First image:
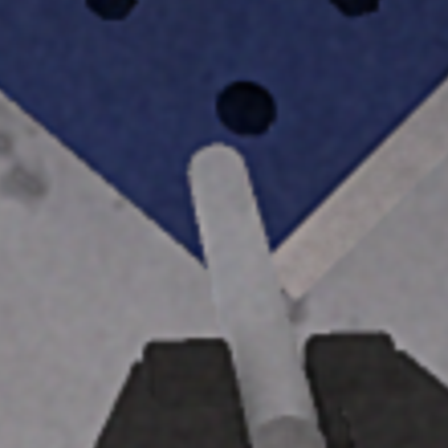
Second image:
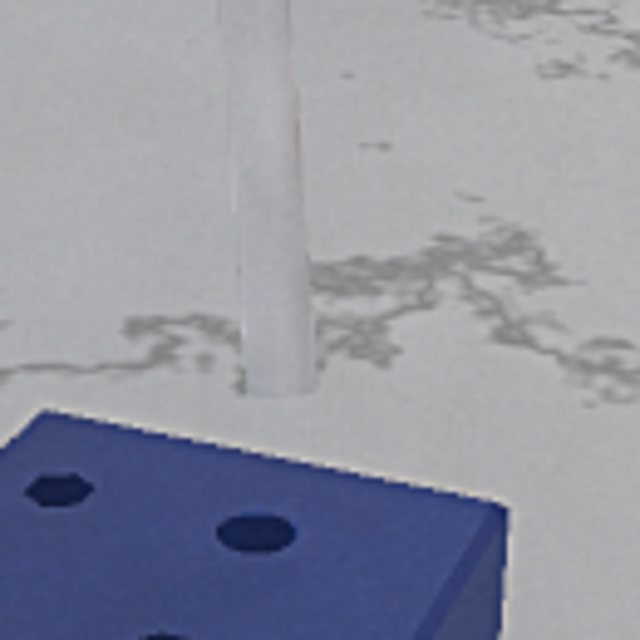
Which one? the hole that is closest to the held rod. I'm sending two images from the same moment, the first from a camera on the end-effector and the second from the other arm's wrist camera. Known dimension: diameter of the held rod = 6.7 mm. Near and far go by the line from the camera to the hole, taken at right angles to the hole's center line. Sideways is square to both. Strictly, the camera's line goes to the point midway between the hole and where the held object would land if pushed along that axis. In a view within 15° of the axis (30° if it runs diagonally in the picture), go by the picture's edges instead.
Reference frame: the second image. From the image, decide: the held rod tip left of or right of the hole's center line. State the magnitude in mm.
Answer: Right, 2.1 mm
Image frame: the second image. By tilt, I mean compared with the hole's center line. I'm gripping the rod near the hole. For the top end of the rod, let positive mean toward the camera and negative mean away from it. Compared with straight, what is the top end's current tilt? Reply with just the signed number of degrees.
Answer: -16.4
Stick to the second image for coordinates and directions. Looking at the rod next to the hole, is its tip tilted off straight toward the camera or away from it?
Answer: Its tip is tilted off toward the camera.
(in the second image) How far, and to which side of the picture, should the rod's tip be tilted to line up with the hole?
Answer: 5.6° to the left
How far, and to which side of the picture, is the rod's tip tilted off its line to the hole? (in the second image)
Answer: 5.6° to the right
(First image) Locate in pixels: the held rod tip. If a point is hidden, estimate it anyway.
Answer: (216,171)
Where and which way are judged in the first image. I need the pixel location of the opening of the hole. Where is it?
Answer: (245,109)
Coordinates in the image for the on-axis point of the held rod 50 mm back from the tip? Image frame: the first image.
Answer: (268,381)
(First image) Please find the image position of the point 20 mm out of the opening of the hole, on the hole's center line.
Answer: (211,170)
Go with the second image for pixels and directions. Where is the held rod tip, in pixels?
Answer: (282,390)
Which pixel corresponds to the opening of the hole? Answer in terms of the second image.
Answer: (257,532)
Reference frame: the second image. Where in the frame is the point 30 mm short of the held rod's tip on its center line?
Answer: (258,71)
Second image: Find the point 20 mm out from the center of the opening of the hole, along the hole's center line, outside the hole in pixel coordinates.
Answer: (261,348)
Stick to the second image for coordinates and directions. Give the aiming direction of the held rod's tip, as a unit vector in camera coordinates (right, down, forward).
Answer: [0.05, 0.99, 0.17]
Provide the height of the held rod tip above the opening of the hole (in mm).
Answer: 15.4 mm
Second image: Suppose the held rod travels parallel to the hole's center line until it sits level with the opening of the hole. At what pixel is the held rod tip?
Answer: (279,530)
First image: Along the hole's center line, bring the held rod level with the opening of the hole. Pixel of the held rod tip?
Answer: (242,124)
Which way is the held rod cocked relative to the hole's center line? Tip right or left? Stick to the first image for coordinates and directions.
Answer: Left
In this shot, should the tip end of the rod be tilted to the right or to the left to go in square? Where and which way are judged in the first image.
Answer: It should be tilted to the right.
